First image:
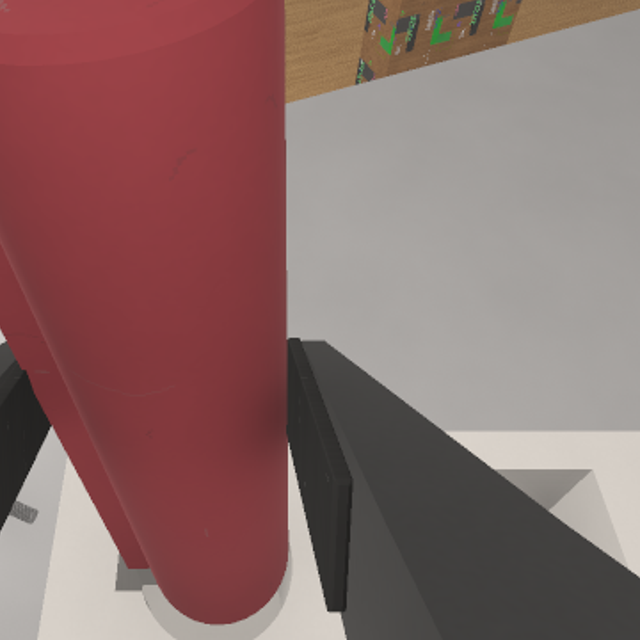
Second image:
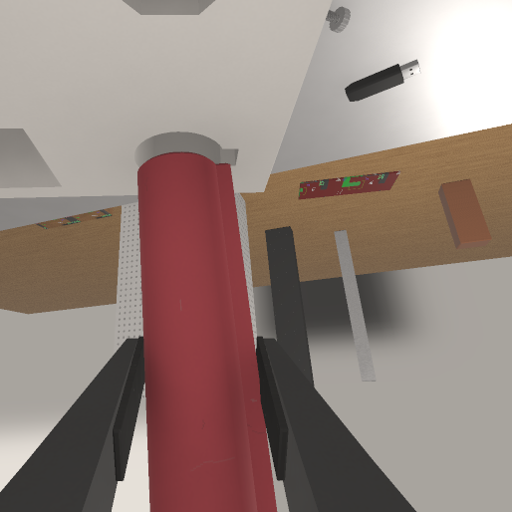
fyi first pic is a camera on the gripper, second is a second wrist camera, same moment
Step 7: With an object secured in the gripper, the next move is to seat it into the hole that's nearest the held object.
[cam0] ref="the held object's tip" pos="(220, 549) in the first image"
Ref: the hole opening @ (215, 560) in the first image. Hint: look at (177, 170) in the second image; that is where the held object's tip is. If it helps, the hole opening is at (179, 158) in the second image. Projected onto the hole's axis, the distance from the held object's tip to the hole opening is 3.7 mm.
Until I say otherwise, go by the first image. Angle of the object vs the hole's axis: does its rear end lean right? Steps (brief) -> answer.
Leading end at (220, 549)
50 mm back along its center line: (193, 425)
If it were straight, that would be at (214, 443)
The difference has a component of 21.6 px left
At about 7.19 px/mm, that's 21.6 / 7.19 = 3.0 mm
Its rear end leans asin(3.0 / 50) = 3° that way, so its leading end points right
So: No

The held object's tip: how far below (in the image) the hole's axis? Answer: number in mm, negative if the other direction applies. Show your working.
Leading end at (220, 549), hole at (215, 560)
Gap along the axis ≈ 3.7 mm
Pushed straight in, it lands at (220, 554)
Its miss has a component of 6.3 px toward the top of the picture
Scale that way ≈ 5.5 px/mm
Offset = 6.3 / 5.5 = 1.1 mm
So: -1.1

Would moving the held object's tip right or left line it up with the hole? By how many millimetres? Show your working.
Leading end at (220, 549), hole at (215, 560)
Gap along the axis ≈ 3.7 mm
Pushed straight in, it lands at (220, 554)
Its miss has a component of 4.6 px right
Scale that way ≈ 5.06 px/mm
Offset = 4.6 / 5.06 = 0.9 mm
So: Left, 0.9 mm
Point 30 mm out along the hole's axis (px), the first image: (212, 509)
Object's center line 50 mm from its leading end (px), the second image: (189, 324)
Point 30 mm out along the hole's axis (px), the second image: (180, 243)
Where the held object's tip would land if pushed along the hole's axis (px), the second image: (177, 160)
